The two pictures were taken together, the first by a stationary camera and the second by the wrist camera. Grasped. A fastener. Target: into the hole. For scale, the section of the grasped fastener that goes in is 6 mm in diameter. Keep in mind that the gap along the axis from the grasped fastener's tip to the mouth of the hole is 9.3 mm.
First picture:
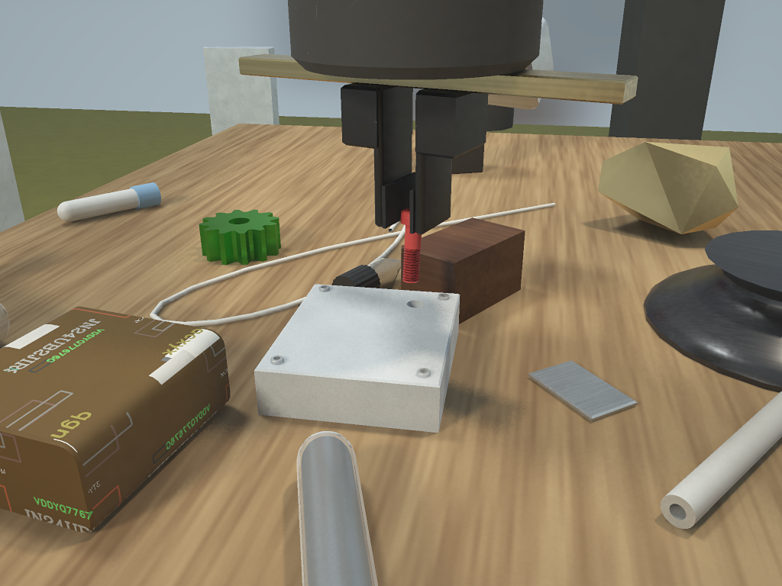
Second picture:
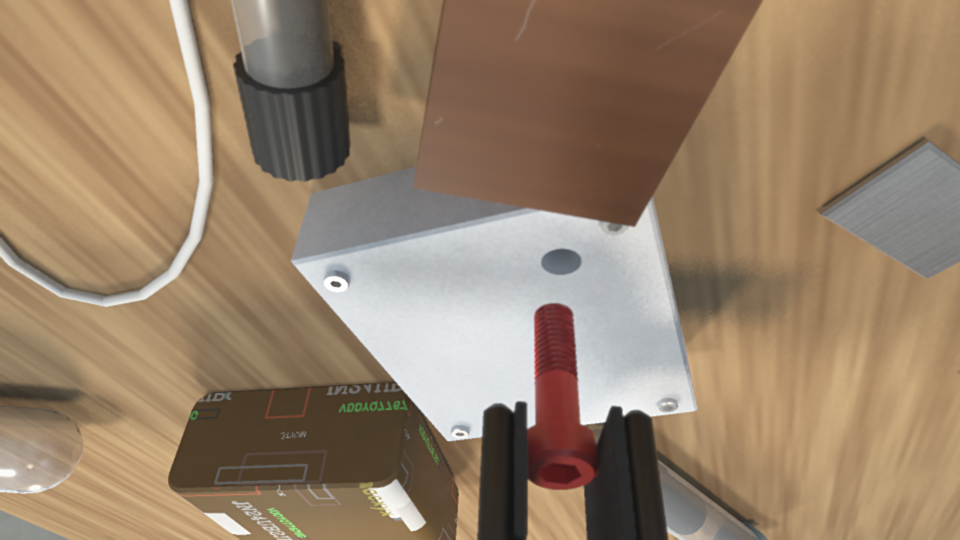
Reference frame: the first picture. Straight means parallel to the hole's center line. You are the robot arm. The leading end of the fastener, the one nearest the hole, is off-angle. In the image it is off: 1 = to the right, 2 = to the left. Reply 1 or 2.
2
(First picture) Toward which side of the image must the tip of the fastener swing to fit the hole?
Right
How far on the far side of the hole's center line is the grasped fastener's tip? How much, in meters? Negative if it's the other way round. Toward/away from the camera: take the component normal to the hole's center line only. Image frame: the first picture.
-0.0005
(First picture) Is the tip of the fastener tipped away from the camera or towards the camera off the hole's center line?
towards
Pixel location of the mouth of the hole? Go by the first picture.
(415, 304)
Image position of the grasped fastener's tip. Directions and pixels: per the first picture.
(410, 280)
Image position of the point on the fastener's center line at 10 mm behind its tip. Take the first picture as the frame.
(412, 253)
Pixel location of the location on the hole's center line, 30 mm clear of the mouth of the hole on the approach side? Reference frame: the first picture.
(416, 224)
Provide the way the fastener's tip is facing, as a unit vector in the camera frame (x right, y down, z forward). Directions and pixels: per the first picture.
[-0.04, 0.95, 0.32]
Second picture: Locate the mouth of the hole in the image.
(561, 262)
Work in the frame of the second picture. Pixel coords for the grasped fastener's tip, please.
(553, 315)
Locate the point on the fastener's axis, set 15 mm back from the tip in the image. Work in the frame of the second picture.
(556, 400)
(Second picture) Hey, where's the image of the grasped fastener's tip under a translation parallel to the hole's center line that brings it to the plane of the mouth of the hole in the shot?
(551, 267)
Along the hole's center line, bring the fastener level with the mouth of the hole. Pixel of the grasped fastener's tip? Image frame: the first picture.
(410, 304)
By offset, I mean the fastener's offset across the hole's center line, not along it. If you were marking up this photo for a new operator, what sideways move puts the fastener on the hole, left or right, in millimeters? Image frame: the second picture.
Right, 1.5 mm
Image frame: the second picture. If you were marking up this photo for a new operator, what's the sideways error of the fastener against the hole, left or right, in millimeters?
Left, 1.5 mm
